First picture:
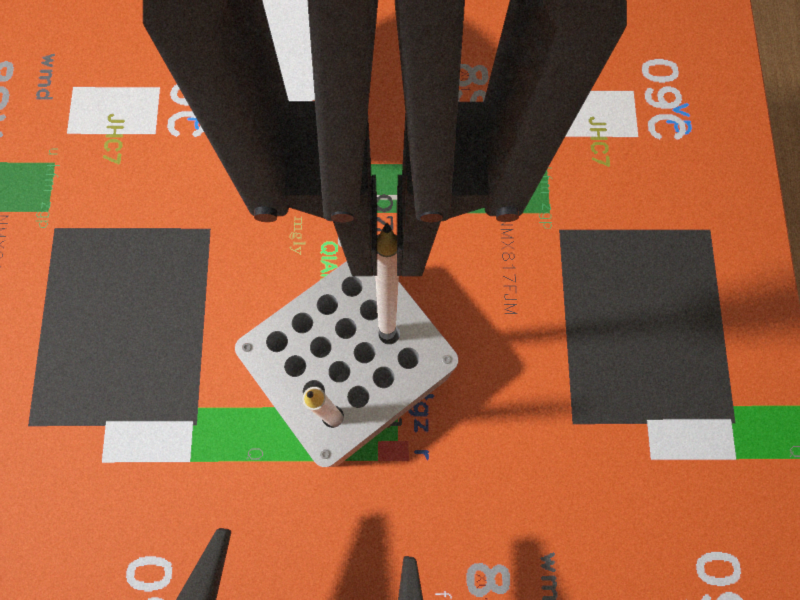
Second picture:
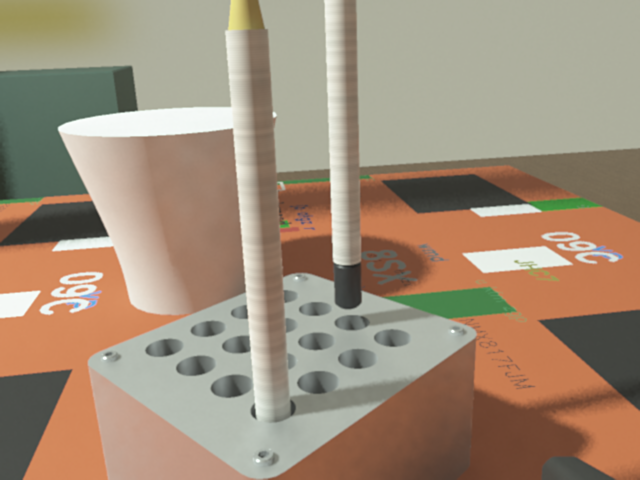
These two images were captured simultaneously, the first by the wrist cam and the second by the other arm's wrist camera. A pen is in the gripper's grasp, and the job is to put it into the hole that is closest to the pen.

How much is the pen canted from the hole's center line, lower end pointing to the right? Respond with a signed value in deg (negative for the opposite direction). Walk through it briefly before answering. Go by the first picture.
Lower end at [387, 331]
50 mm back along its center line: [387, 304]
If it were straight, that would be at [387, 305]
The difference has a component of 0.3 px to the left
At about 2.61 px/mm, that's 0.3 / 2.61 = 0.1 mm
Its upper end leans asin(0.1 / 50) = 0° that way
=> 0
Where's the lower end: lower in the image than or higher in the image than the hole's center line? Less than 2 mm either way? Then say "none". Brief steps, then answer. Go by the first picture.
Lower end at [387, 331], hole at [389, 333]
Gap along the axis ≈ 5.5 mm
Pushed straight in, it lands at [387, 333]
Its miss has a component of 0.0 px toward the bottom of the picture
Scale that way ≈ 2.11 px/mm
Offset = 0.0 / 2.11 = 0.0 mm
=> none
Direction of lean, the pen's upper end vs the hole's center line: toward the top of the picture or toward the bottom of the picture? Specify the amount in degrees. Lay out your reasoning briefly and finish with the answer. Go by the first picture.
Lower end at [387, 331]
50 mm back along its center line: [387, 304]
If it were straight, that would be at [387, 305]
The difference has a component of 0.4 px toward the top of the picture
At about 2.53 px/mm, that's 0.4 / 2.53 = 0.2 mm
Its upper end leans asin(0.2 / 50) = 0° that way
=> 0°
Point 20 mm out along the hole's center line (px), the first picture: [389, 324]
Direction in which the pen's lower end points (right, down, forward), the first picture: [-0.02, 0.25, 0.97]
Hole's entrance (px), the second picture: [352, 322]
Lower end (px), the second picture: [348, 305]
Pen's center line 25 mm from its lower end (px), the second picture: [346, 220]
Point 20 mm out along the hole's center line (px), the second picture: [350, 256]
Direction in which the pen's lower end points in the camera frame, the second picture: [0.04, 0.95, 0.32]
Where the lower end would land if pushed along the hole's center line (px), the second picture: [348, 322]
